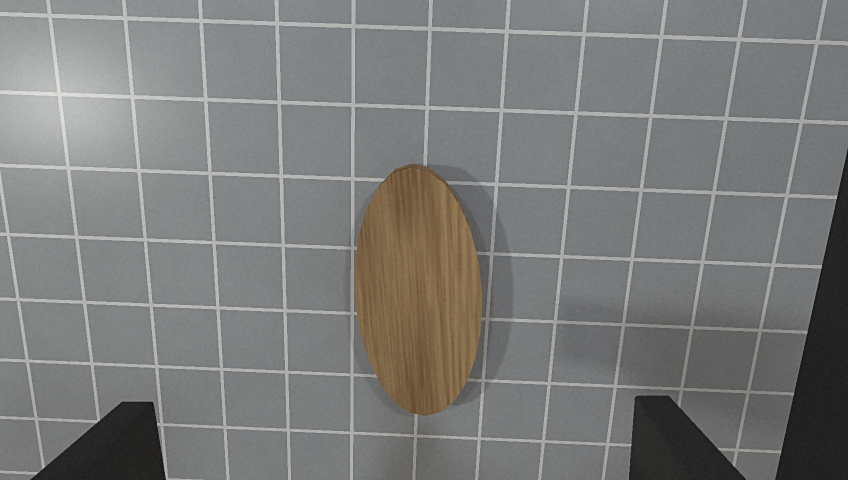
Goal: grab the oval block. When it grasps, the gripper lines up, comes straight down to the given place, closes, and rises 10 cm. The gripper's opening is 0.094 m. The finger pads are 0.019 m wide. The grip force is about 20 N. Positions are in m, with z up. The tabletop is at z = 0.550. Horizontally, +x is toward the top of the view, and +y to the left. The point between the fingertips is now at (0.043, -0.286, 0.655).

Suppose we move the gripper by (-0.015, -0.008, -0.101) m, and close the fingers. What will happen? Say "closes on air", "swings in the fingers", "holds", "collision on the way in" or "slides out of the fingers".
holds

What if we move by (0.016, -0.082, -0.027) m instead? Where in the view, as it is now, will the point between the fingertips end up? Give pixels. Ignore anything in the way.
(749, 319)
